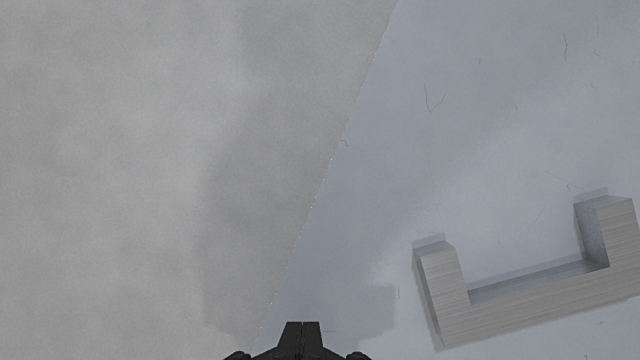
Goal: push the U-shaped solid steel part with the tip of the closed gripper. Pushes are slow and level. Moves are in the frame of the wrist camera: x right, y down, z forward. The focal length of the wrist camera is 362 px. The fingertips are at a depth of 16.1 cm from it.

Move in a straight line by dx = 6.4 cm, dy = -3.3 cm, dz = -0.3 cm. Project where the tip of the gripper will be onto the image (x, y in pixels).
[449, 268]

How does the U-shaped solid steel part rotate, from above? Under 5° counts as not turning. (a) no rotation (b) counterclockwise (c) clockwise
c
